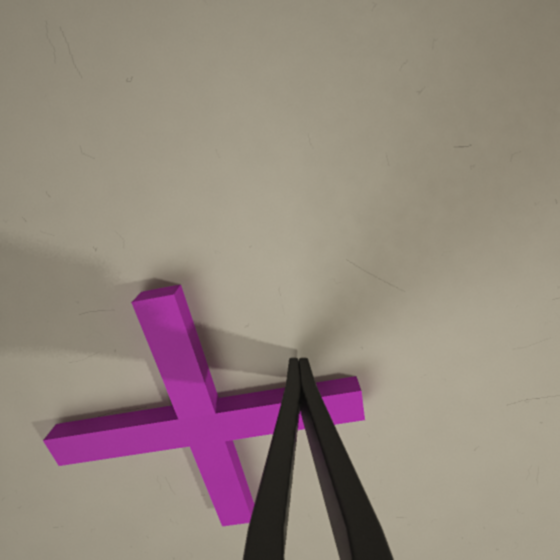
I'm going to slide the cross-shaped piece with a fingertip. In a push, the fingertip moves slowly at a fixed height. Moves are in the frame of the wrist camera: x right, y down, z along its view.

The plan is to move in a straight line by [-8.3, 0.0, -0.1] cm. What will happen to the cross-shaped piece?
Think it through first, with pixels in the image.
The push goes from [298, 372] to [118, 371].
In the image, it goes mostly left.
The center of mass is at [204, 422].
The push's line passes above the center of mass.
Pushing left, above the center of mass, turns it counterclockwise.
Answer: It slides, and turns counterclockwise by about 30° (seen from above).

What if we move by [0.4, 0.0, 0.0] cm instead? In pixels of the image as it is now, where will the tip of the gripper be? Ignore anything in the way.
[307, 371]
